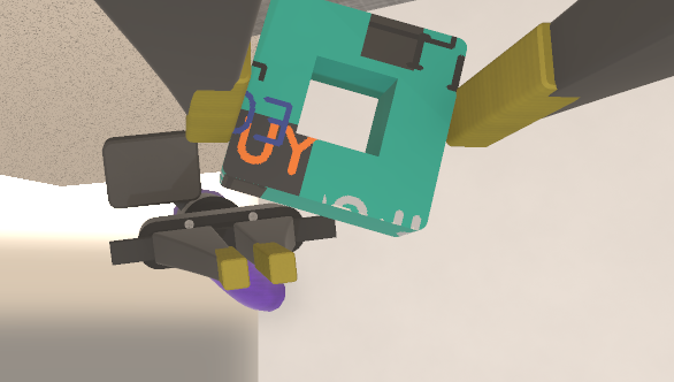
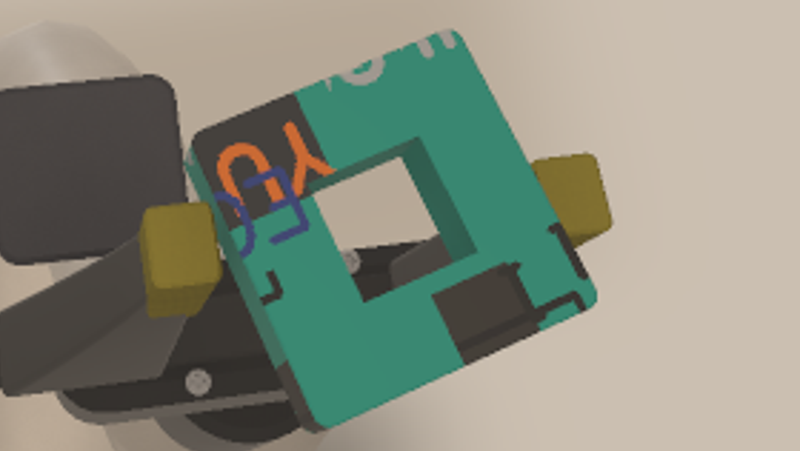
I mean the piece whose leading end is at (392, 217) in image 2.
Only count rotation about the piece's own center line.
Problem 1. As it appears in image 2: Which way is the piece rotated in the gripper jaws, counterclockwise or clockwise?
Counterclockwise
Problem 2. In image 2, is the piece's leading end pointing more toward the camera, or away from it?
Toward
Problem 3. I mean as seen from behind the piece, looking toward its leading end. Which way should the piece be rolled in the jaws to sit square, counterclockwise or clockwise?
Counterclockwise
